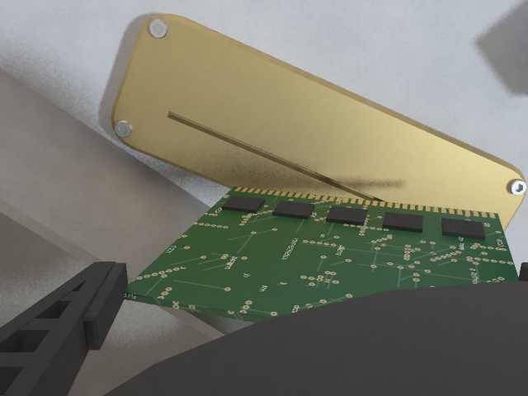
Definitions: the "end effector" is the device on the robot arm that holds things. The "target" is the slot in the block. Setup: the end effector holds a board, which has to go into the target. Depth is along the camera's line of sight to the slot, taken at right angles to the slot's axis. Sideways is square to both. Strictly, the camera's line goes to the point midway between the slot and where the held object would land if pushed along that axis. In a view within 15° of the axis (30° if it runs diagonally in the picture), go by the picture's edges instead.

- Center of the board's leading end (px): (356, 201)
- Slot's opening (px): (281, 161)
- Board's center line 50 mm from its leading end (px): (323, 290)
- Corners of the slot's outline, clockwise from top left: (173, 112), (385, 201), (383, 206), (170, 118)
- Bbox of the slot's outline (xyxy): [170, 112, 385, 206]
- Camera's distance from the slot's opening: 15.6 cm
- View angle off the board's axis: 21.7°
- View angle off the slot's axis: 14.7°
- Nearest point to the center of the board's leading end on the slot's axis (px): (284, 175)
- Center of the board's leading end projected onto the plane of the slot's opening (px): (347, 184)
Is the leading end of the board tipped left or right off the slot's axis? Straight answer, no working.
Right
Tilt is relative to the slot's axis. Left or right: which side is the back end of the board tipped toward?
Left
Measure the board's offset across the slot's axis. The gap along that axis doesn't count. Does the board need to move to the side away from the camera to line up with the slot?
No
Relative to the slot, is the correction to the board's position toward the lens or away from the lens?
Toward the lens
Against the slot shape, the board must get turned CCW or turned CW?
CW
